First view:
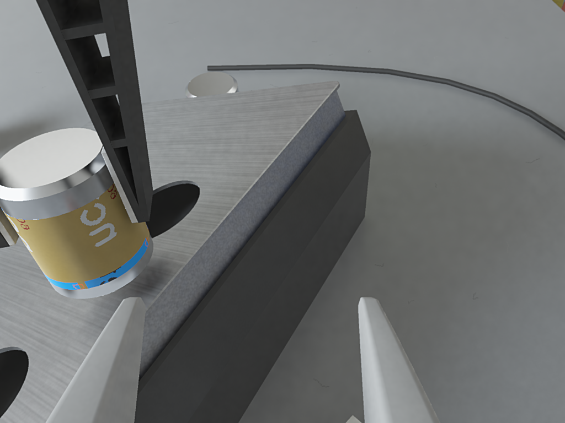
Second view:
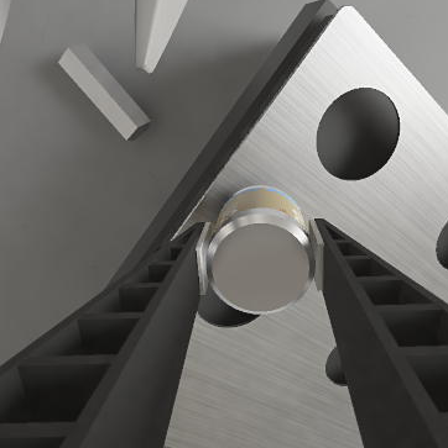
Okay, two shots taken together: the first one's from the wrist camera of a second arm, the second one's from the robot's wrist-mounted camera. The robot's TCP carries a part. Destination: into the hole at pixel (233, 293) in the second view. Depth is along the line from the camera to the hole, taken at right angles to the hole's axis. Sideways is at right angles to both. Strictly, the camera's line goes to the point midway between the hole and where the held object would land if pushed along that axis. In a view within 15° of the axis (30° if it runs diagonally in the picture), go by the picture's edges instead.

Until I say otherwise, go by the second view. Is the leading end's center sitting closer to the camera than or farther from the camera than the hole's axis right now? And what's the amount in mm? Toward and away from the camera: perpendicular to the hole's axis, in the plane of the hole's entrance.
26.8 mm closer
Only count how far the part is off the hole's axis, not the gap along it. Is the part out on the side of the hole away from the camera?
No
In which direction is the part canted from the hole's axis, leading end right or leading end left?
right
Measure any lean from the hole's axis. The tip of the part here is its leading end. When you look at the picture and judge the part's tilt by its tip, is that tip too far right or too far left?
The tip is too far right.
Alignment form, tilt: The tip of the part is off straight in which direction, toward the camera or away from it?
The tip is off straight by 10° away from the camera.
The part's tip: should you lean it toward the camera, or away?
toward
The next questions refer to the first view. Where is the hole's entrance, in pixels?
(158, 209)
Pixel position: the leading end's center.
(104, 263)
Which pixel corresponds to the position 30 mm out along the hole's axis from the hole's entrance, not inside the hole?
(111, 143)
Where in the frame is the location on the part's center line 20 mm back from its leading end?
(79, 213)
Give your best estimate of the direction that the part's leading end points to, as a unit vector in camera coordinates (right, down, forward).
[0.12, 0.76, 0.64]
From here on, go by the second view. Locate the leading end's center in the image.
(260, 225)
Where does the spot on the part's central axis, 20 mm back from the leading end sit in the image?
(260, 244)
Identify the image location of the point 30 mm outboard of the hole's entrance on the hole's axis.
(250, 337)
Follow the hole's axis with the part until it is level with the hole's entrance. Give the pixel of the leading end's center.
(255, 218)
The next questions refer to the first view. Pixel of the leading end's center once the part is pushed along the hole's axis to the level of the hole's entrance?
(118, 279)
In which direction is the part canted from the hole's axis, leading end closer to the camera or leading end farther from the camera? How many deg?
11° farther
